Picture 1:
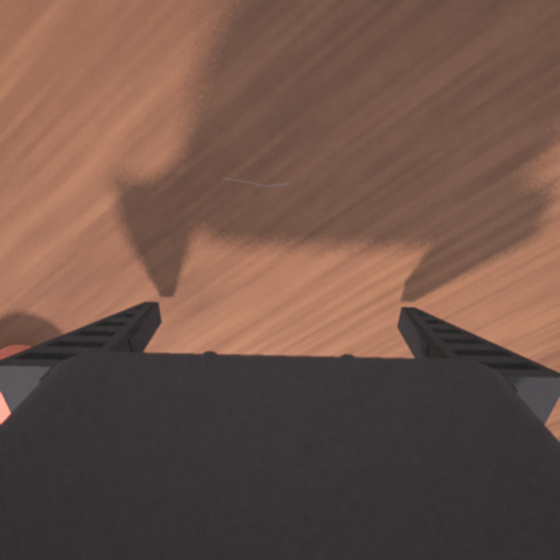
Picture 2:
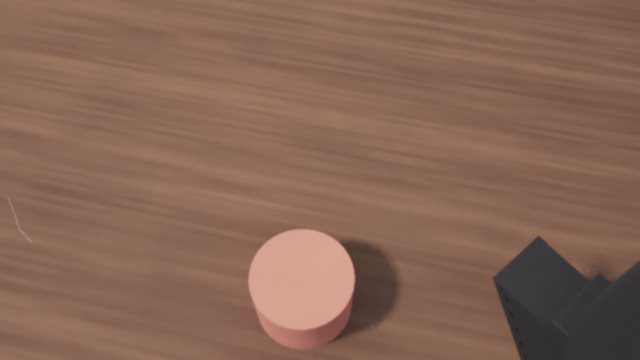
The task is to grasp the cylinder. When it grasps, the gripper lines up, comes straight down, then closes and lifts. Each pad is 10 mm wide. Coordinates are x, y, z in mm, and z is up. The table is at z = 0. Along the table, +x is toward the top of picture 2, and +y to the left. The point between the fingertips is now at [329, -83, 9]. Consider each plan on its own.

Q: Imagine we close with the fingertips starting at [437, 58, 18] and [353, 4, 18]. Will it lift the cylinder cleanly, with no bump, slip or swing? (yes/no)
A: yes

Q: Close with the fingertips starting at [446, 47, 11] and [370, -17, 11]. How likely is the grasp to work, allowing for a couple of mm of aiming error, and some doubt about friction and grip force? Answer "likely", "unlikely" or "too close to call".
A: unlikely

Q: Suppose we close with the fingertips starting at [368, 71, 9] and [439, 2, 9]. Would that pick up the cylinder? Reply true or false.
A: true

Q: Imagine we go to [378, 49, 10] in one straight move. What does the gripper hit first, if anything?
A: The cylinder

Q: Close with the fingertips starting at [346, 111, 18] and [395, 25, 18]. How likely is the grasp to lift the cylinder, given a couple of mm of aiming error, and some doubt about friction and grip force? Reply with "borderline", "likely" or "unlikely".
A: unlikely

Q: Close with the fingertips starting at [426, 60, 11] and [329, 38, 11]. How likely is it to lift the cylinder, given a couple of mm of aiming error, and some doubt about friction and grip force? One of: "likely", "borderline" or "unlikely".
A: unlikely
